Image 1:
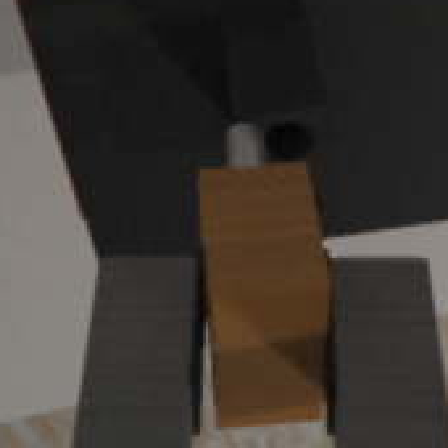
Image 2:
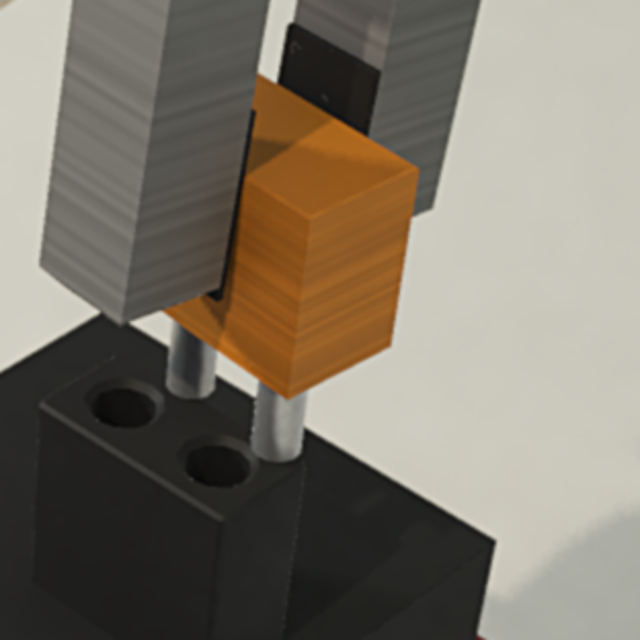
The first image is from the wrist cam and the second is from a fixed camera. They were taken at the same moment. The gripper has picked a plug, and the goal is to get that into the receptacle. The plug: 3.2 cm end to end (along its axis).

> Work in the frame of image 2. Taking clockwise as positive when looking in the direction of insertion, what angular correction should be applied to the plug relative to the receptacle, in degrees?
-6°
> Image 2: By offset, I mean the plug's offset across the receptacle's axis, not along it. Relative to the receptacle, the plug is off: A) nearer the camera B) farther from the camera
B
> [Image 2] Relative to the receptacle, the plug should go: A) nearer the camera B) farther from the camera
A
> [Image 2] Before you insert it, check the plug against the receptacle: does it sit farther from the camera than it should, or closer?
Farther
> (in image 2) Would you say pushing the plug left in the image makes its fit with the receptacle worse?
No
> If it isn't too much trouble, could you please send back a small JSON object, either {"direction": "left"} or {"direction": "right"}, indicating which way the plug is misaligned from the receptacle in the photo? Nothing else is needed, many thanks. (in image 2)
{"direction": "right"}
